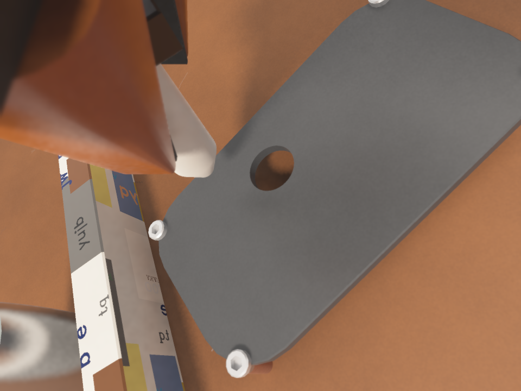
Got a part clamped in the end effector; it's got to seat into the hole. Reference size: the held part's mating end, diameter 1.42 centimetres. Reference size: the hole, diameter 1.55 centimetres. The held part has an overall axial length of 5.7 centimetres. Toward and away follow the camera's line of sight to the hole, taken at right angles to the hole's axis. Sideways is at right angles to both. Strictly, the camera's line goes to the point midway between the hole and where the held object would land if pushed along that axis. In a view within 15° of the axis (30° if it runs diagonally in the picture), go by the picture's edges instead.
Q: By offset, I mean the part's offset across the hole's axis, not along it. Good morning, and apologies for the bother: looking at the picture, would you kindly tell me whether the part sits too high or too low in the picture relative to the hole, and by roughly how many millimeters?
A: Too low, by 13.0 mm
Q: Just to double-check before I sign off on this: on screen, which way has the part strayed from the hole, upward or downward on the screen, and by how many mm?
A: Downward, 13.0 mm
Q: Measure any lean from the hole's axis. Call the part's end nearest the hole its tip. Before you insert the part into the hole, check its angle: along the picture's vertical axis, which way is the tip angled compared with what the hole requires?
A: Down
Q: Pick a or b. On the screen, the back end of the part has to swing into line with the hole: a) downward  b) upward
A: a
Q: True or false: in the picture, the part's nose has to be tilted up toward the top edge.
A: True
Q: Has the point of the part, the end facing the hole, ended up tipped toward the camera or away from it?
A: Away from it
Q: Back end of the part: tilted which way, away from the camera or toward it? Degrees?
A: Toward the camera, 6°
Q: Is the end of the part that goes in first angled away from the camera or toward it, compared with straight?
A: away
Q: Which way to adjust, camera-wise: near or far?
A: Near.
